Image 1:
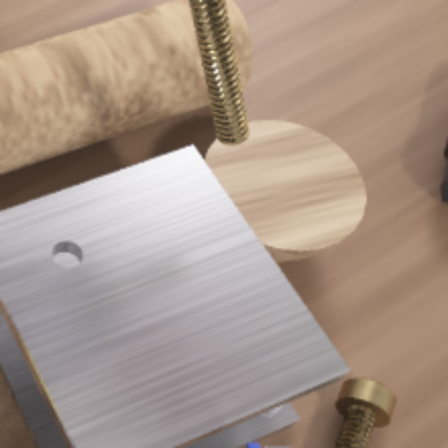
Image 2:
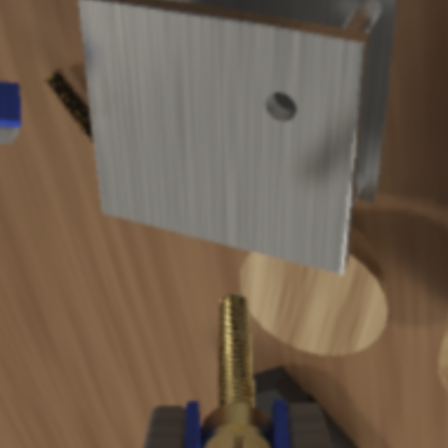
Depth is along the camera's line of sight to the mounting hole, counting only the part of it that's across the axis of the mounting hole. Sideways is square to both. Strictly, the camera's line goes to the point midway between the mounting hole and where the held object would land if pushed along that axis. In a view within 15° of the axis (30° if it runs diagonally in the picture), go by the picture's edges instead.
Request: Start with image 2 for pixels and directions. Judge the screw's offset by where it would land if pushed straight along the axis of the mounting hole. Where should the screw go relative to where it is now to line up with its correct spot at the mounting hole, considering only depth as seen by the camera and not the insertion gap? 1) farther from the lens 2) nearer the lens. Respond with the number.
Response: 2

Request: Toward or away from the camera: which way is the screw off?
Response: Away from the camera

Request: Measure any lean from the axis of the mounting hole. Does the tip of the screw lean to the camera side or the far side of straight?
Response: It leans to the far side, by 23°.

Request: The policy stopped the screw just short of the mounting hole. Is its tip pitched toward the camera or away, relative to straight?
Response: Its tip is pitched away from the camera.

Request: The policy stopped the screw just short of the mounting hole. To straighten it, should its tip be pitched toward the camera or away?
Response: Its tip should be pitched toward the camera.

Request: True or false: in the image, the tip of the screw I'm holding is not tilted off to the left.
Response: False
